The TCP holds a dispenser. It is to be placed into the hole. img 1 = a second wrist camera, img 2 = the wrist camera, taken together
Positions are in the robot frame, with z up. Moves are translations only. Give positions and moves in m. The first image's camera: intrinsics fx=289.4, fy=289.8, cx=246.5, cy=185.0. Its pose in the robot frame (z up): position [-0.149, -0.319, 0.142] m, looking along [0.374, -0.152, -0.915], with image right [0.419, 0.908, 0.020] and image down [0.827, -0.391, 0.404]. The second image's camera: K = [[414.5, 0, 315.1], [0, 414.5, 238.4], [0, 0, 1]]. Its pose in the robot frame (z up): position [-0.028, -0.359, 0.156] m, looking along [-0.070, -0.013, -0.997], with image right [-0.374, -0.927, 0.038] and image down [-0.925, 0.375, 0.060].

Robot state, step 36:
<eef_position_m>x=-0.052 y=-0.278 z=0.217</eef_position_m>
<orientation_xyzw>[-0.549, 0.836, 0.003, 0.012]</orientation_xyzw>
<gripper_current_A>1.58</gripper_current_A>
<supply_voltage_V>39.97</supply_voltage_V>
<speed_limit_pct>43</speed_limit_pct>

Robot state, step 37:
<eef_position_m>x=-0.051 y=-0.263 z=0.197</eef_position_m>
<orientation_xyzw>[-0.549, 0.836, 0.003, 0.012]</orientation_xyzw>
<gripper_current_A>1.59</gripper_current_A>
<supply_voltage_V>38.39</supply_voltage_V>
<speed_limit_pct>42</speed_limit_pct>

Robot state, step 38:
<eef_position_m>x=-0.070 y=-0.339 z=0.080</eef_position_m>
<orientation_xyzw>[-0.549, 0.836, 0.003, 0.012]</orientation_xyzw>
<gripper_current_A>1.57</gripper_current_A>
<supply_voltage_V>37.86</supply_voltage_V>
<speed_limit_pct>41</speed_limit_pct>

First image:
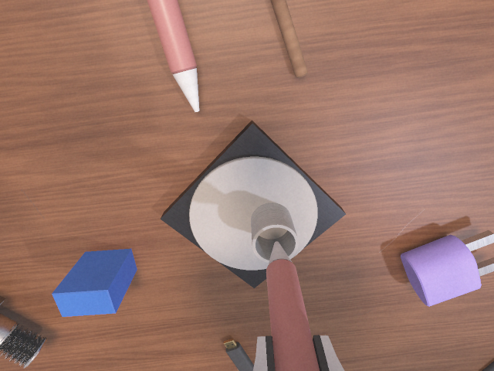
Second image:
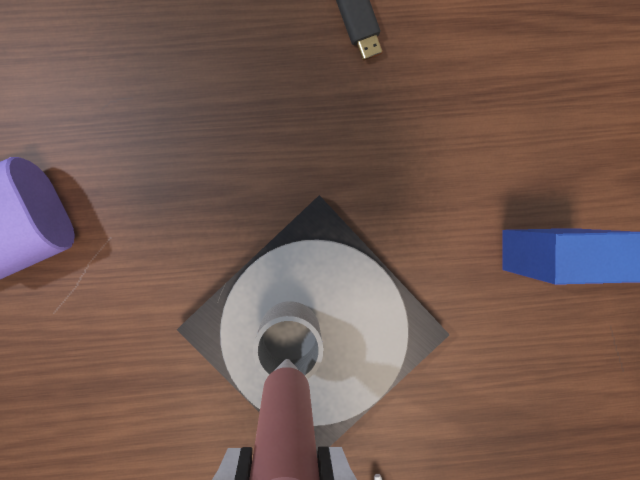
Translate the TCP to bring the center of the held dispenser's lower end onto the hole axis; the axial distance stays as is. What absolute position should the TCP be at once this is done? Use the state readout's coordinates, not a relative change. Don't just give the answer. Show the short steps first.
Now at x=-0.070 y=-0.339 z=0.080
Move by x=0.002 y=-0.001 z=0.000
x: -0.070 + 0.002 = -0.068
y: -0.339 - 0.001 = -0.340
z: 0.080 + 0.000 = 0.080
So: x=-0.068 y=-0.340 z=0.080

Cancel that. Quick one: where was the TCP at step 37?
x=-0.051 y=-0.263 z=0.197
